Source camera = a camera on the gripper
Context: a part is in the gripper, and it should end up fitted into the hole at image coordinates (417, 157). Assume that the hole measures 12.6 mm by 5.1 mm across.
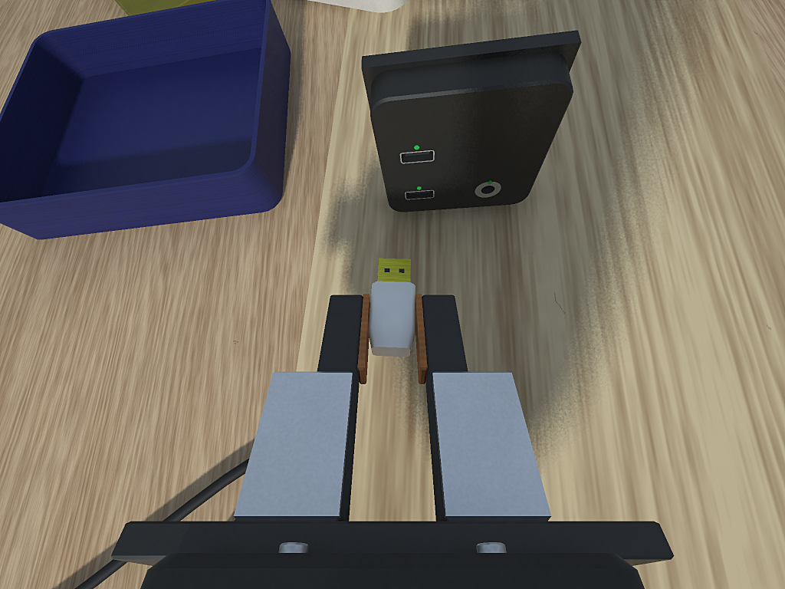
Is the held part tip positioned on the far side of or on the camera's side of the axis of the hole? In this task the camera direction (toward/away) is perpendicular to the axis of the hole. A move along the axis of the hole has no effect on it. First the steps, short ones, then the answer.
Tip at (394, 261), hole at (417, 157)
Gap along the axis ≈ 41.7 mm
Pushed straight in, it lands at (393, 171)
Its miss has a component of 13.6 px away from the camera
Scale that way ≈ 1.72 px/mm
Offset = 13.6 / 1.72 = 7.9 mm
Answer: far side

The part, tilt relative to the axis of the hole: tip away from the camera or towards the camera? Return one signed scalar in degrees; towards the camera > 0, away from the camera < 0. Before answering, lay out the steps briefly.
If it were straight, the part would be seen about 65° from end-on
It's seen about 53° from end-on
Its tail end leans 65 - 53 = 12° towards the camera, so its tip points away from the camera
Answer: -12

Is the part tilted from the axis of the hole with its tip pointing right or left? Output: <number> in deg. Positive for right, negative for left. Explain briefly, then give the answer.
Tip at (394, 261)
30 mm back along its center line: (391, 334)
If it were straight, that would be at (395, 340)
The difference has a component of 3.0 px left
At about 2.94 px/mm, that's 3.0 / 2.94 = 1.0 mm
Its tail end leans asin(1.0 / 30) = 2° that way, so its tip points right
Answer: 2

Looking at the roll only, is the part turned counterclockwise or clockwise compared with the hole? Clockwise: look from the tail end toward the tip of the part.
clockwise

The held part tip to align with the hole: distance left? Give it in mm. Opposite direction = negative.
-9.7

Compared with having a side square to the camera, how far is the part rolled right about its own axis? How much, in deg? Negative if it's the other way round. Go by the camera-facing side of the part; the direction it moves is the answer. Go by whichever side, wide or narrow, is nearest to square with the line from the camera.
-1
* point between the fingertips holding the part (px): (392, 302)
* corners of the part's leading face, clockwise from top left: (378, 257), (411, 258), (410, 265), (379, 264)
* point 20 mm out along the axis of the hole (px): (419, 199)
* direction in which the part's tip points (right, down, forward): [0.04, -0.85, 0.52]
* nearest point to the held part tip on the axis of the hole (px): (421, 251)
